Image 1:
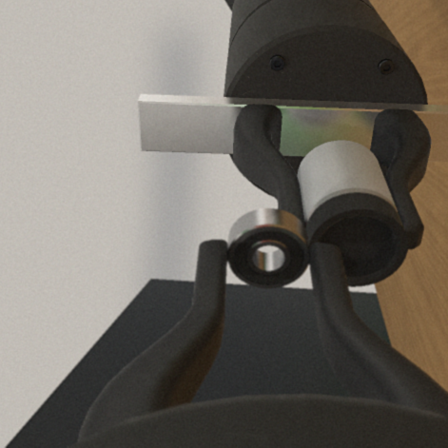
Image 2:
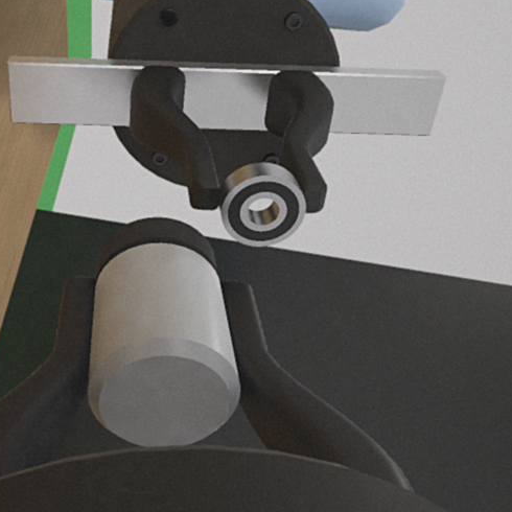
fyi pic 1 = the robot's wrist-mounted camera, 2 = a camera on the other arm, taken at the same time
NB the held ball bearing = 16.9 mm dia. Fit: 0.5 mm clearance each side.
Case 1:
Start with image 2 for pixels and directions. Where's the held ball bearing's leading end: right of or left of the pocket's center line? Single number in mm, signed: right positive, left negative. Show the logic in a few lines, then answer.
Leading end at (263, 212), pocket at (156, 266)
Gap along the axis ≈ 7.7 mm
Pushed straight in, it lands at (271, 234)
Its miss has a component of 119.2 px right
Scale that way ≈ 5.23 px/mm
Offset = 119.2 / 5.23 = 22.8 mm
=> 22.8
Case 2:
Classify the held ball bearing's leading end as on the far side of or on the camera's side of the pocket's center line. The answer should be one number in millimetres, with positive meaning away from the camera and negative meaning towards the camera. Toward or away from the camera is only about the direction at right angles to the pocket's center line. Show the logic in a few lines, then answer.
Image 2: leading end at (263, 212), pocket at (156, 266)
Image 1: leading end at (267, 240), pocket at (357, 249)
Let g be the gap along the axis, d the offset away from image 2's camera, and s the offset to the right in image 2
s ≈ 22.8 mm
In image 2 it looks 9.4 mm out along the axis: 0.62 g - 0.78 d + 0.12 s = 9.4
In image 1 it looks -5.7 mm out along the axis: 0.67 g + 0.62 d - 0.41 s = -5.7
Solving: g = 7.7 mm, d = -2.4 mm
=> -2.4
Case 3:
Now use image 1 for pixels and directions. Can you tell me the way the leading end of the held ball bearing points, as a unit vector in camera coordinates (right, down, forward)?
[0.02, -0.45, 0.89]
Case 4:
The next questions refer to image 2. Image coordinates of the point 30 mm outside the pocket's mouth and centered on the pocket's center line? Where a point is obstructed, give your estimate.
(151, 186)
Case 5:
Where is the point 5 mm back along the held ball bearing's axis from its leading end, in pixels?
(258, 198)
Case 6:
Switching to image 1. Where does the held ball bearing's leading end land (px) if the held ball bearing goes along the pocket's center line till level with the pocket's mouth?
(266, 217)
